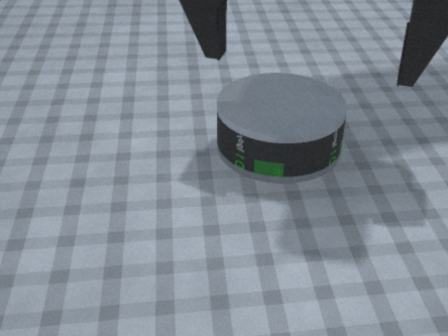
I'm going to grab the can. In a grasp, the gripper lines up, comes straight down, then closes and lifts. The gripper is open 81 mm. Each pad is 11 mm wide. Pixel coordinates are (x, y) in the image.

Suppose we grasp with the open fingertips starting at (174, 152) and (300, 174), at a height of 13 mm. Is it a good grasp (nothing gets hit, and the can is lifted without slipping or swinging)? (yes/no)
no
